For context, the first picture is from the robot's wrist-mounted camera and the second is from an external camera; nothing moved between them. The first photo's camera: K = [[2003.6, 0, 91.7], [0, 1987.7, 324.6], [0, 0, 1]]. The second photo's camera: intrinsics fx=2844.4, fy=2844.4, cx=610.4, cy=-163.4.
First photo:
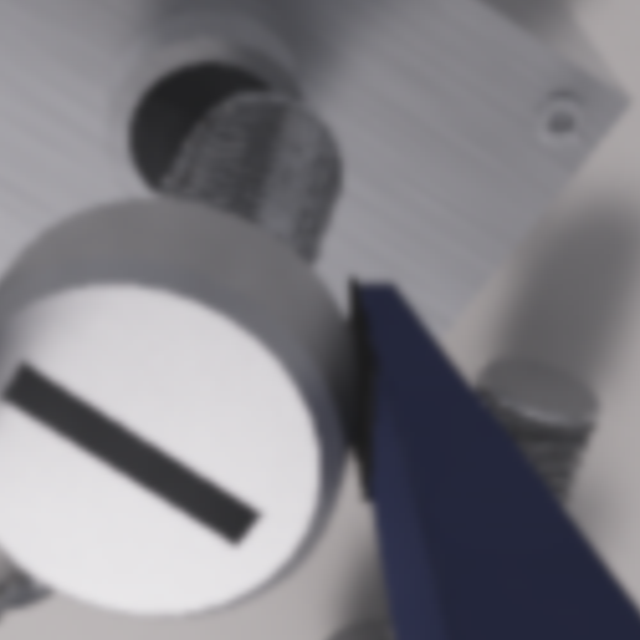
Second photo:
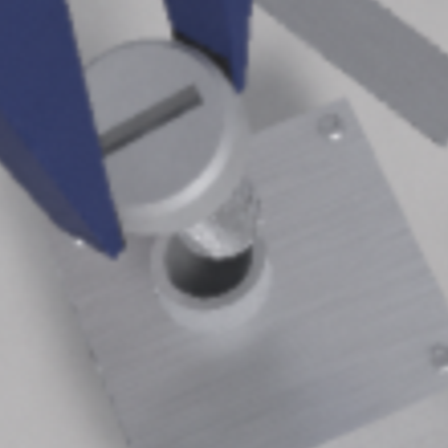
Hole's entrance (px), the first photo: (208, 138)
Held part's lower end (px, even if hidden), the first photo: (266, 164)
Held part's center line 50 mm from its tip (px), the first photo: (157, 398)
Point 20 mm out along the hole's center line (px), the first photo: (214, 211)
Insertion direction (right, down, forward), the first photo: [0.02, -0.43, 0.90]
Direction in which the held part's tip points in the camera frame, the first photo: [0.24, -0.43, 0.87]
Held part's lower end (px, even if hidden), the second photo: (221, 217)
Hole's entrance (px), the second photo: (208, 257)
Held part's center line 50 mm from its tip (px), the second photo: (155, 139)
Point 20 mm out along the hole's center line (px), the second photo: (195, 208)
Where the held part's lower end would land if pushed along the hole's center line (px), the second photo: (226, 234)
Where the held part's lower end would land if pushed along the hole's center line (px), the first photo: (262, 139)
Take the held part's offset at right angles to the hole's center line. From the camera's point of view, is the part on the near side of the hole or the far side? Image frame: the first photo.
The far side.
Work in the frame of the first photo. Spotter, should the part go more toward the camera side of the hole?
Yes
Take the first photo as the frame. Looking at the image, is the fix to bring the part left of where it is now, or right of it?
The fix is to bring it left.
